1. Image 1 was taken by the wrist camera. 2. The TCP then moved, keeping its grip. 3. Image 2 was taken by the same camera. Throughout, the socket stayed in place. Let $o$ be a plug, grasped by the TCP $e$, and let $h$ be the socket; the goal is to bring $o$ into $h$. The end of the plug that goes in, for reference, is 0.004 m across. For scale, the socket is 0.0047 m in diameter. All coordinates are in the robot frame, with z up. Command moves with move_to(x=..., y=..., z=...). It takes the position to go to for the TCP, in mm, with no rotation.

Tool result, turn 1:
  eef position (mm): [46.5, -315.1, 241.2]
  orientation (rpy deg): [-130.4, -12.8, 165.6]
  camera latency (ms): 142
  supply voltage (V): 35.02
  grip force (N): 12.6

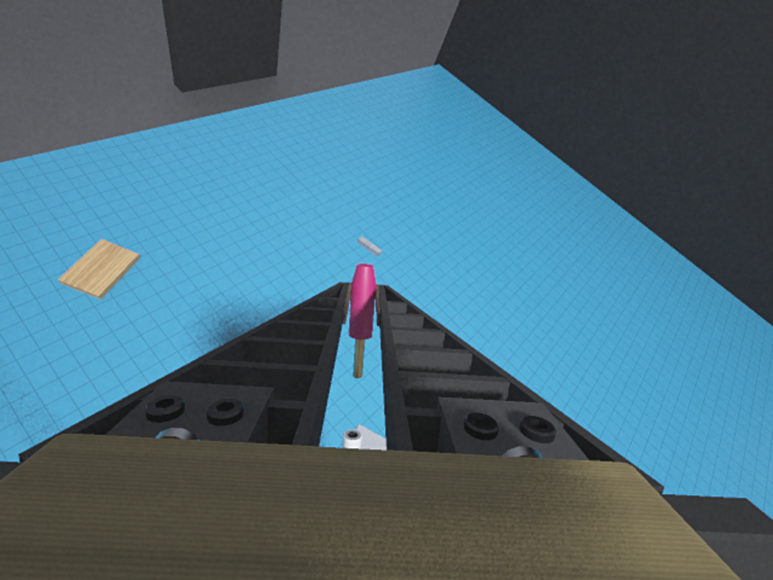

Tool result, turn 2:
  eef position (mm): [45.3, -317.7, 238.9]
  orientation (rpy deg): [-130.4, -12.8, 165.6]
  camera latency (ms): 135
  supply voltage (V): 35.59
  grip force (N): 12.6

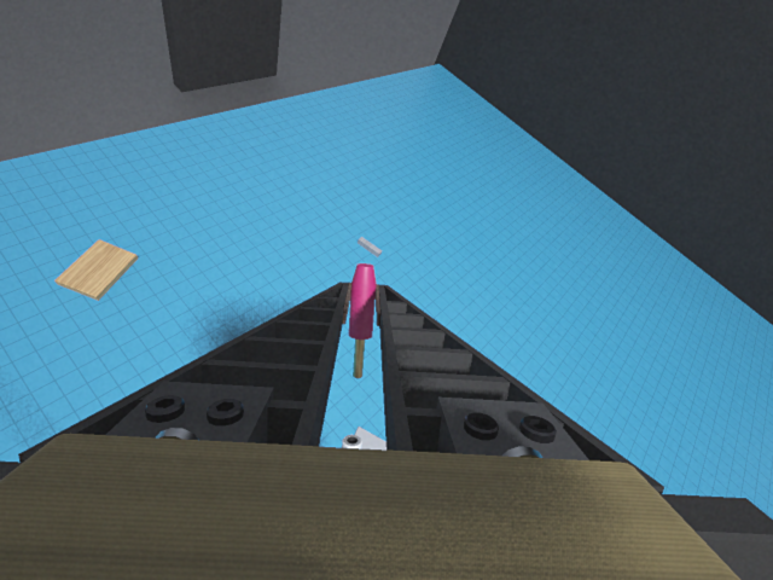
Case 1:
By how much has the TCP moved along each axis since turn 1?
[-1.2, -2.6, -2.3]
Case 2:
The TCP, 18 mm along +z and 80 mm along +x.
move_to(x=125.3, y=-317.7, z=256.9)
